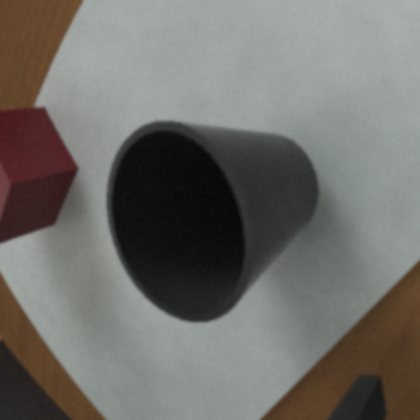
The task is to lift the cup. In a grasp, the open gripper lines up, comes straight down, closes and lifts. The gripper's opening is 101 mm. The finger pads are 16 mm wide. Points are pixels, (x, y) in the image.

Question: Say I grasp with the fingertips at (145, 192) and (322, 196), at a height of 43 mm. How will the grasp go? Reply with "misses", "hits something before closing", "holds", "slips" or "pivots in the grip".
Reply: holds
